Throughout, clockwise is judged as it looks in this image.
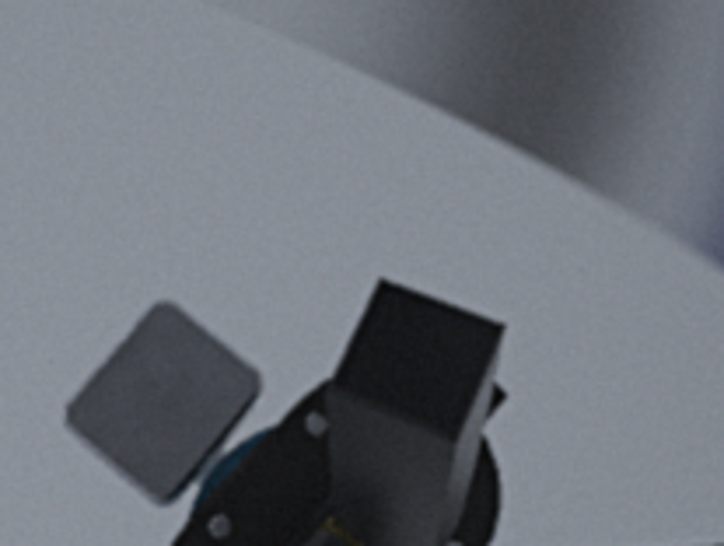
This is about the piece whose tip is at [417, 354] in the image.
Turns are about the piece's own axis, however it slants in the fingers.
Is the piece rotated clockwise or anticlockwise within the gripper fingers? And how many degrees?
anticlockwise, 16.7°
